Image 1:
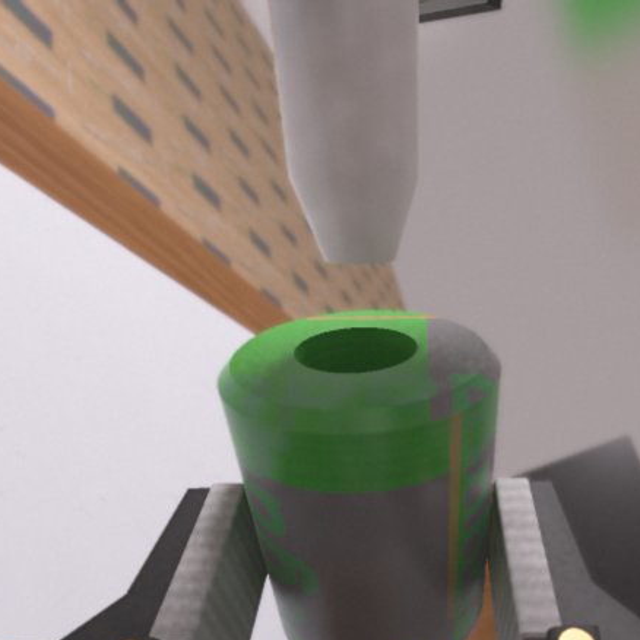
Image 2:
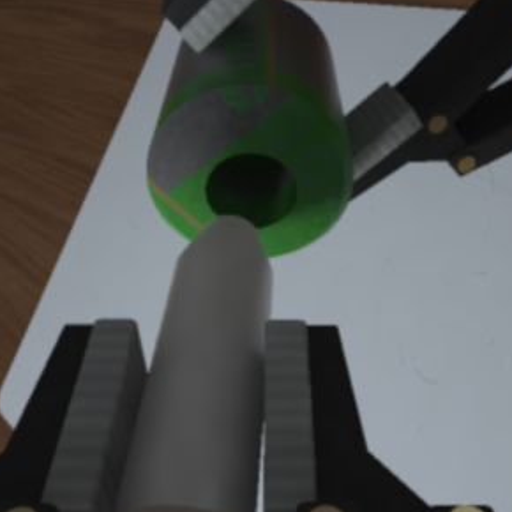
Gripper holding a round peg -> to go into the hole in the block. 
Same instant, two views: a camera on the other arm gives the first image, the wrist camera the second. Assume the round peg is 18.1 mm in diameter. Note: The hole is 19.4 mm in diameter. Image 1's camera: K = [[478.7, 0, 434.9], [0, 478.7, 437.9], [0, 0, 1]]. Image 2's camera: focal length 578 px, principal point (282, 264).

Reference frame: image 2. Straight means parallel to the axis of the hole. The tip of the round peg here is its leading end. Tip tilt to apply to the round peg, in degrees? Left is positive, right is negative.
+3°
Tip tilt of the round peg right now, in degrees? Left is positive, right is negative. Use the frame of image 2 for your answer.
-3°
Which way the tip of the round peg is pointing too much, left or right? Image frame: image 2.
It points too much to the right.
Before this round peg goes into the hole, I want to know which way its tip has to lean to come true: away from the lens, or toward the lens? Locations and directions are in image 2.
Away from the lens
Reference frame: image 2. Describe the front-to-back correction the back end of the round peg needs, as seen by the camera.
Leaning toward the camera
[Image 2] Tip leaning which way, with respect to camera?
Toward the camera.
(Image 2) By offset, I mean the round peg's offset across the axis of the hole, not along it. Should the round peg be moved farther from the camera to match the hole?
No
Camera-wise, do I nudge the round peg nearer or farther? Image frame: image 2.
nearer
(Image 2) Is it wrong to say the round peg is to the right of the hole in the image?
Yes
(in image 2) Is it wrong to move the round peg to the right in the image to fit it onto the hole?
No
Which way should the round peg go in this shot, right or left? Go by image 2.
It should go right.
